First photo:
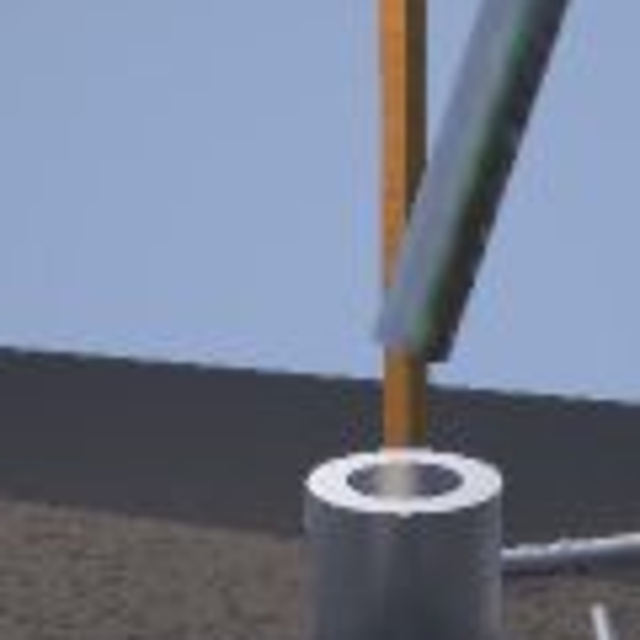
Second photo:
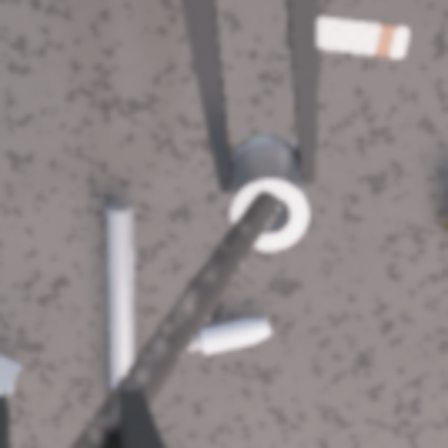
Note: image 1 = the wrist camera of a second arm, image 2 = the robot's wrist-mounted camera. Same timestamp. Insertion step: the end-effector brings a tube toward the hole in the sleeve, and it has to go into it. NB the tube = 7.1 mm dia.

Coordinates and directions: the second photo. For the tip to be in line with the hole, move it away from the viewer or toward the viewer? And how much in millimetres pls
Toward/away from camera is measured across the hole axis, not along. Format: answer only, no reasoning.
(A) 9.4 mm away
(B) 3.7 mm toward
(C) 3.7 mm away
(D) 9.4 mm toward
A
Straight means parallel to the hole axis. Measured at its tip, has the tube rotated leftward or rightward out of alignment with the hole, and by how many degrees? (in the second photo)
Rightward, 17.9°
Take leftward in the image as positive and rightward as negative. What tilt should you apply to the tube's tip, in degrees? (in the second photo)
17.9°
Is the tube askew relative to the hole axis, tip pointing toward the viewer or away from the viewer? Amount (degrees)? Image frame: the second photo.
2.2 degrees toward
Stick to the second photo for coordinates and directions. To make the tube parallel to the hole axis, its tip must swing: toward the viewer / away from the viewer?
Away
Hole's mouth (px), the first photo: (405, 480)
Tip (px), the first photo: (409, 348)
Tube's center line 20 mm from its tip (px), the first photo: (482, 127)
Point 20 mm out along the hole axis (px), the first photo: (405, 273)
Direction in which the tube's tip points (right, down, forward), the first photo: [-0.31, 0.93, 0.20]
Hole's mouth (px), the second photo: (269, 215)
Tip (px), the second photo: (266, 203)
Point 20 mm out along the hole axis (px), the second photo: (272, 247)
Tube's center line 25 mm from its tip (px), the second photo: (233, 250)
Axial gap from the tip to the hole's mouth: 15.2 mm
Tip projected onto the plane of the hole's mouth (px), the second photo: (264, 180)
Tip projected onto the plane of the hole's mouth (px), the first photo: (409, 513)
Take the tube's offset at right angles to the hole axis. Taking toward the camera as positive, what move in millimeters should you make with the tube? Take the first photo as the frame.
-9.4 mm
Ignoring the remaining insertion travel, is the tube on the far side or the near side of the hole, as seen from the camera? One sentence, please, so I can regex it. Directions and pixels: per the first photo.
It is on the near side.
